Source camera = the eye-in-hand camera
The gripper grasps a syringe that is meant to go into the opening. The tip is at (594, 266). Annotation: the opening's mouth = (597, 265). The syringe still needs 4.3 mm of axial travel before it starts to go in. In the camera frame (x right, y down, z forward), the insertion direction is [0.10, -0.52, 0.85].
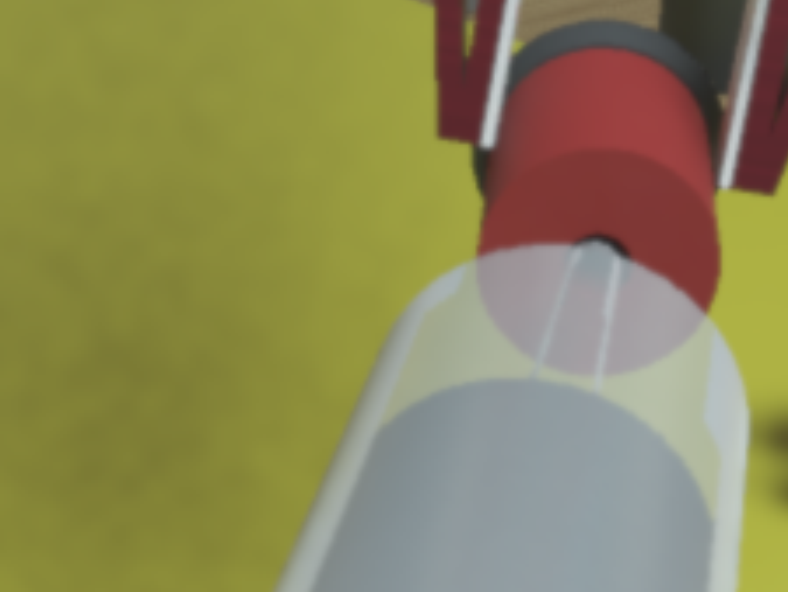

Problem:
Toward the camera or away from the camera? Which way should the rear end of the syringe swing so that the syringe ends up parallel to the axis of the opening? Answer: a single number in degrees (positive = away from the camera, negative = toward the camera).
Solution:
1
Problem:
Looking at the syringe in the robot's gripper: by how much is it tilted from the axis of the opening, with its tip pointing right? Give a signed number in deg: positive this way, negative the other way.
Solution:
5
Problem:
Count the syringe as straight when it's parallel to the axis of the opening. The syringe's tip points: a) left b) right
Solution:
b
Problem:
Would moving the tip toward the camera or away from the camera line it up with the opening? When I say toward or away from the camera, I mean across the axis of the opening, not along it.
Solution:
Away
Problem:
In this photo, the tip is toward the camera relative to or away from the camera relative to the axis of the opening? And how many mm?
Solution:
Toward, 1.8 mm
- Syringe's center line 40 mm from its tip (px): (514, 584)
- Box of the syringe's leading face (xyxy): [568, 242, 620, 290]
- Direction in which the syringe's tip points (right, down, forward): [0.19, -0.51, 0.84]
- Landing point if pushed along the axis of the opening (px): (594, 240)
